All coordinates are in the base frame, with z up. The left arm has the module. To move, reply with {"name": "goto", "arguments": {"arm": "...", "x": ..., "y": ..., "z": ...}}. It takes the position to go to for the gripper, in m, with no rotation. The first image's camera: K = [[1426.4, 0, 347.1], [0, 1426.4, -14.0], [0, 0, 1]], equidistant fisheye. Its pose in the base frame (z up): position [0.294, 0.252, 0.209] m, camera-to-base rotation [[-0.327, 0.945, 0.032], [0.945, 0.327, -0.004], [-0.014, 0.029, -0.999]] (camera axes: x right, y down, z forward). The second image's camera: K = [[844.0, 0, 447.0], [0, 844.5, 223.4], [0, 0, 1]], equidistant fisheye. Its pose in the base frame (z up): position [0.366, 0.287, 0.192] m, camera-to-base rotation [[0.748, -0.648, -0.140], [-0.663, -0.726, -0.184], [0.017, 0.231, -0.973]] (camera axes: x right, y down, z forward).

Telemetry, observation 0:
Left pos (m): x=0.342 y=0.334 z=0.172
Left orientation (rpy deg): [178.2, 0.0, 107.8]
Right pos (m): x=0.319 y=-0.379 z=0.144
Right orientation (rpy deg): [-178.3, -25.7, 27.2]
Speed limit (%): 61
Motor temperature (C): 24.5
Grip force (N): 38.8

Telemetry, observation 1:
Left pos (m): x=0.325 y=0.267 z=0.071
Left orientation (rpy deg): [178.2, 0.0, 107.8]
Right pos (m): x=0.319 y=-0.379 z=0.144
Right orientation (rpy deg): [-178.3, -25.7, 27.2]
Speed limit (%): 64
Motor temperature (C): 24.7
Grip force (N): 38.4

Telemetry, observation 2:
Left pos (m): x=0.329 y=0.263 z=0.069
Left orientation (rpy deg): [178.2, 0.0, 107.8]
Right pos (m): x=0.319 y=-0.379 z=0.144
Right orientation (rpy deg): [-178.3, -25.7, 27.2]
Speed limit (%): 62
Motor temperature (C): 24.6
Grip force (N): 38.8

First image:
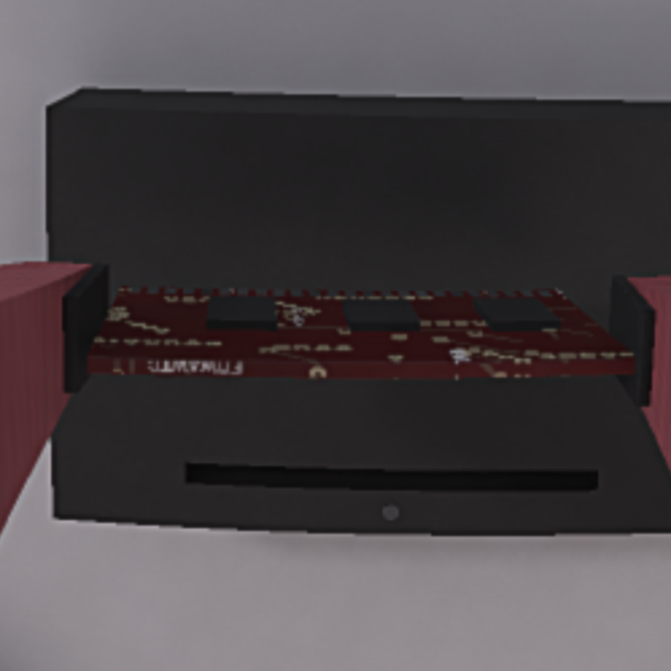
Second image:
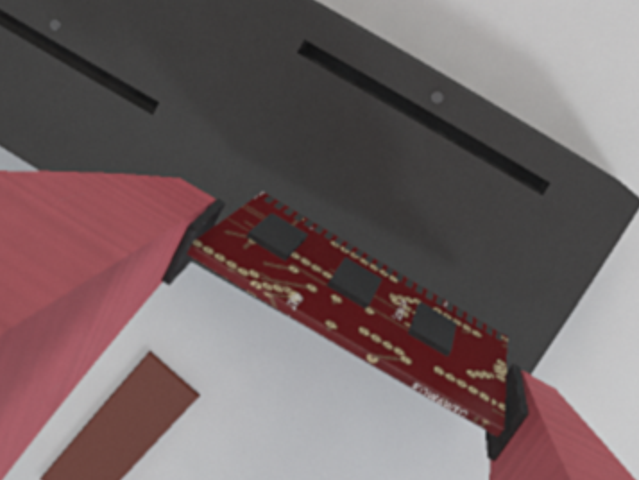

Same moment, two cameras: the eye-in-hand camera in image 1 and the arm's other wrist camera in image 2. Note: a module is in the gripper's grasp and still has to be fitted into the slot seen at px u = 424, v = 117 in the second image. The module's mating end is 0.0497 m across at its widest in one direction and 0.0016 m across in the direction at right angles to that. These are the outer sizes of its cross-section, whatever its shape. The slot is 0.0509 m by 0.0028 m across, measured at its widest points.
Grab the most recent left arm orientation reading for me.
[178.2, 0.0, 107.8]

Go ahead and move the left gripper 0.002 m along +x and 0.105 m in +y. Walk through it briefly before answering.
Now at x=0.329 y=0.263 z=0.069
Move by x=0.002 y=0.105 z=0.000
x: 0.329 + 0.002 = 0.331
y: 0.263 + 0.105 = 0.368
z: 0.069 + 0.000 = 0.069
Answer: {"name": "goto", "arguments": {"arm": "left", "x": 0.331, "y": 0.368, "z": 0.069}}

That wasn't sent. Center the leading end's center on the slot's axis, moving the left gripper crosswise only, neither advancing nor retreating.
{"name": "goto", "arguments": {"arm": "left", "x": 0.351, "y": 0.277, "z": 0.069}}
